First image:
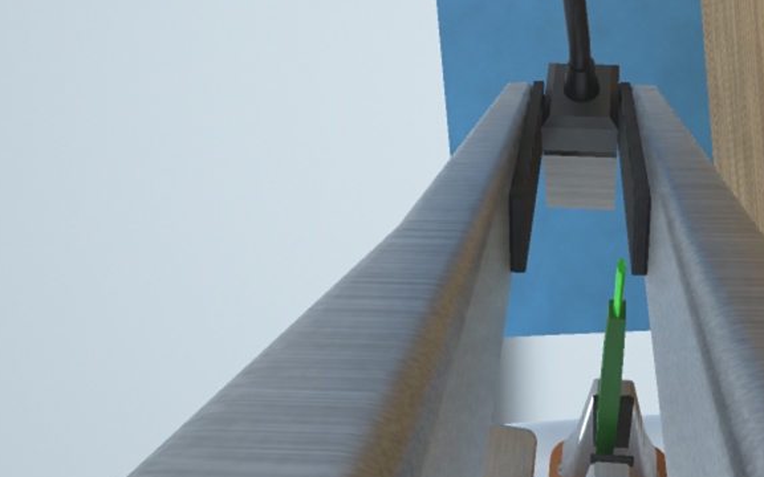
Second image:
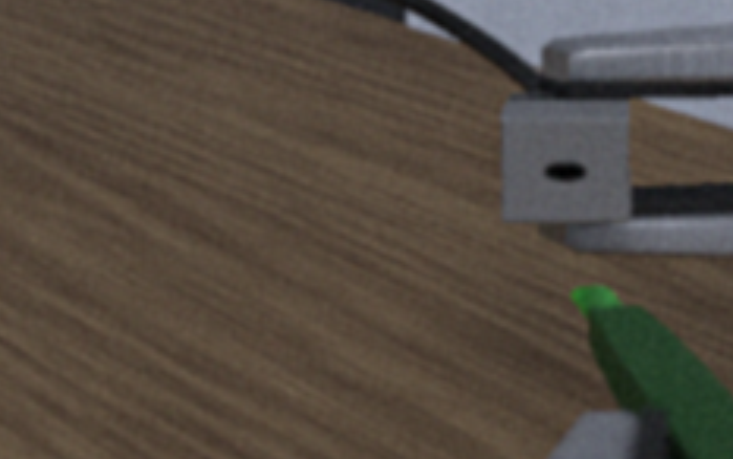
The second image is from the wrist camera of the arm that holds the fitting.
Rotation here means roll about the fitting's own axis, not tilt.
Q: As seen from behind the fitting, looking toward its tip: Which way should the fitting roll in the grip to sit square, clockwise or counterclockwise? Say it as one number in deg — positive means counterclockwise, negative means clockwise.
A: -0.3
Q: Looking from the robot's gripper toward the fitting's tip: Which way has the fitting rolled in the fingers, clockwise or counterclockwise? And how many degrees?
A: 0.3° counterclockwise
